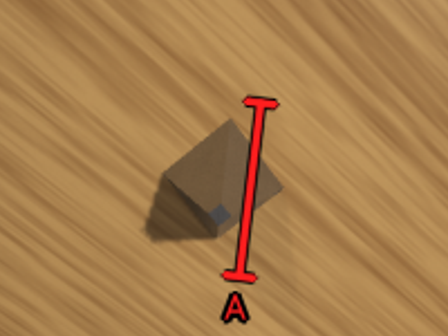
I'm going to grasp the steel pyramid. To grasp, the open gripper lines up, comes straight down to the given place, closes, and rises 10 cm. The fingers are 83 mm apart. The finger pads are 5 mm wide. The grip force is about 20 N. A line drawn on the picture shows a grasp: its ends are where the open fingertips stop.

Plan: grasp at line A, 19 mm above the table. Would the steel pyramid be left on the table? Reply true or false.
true
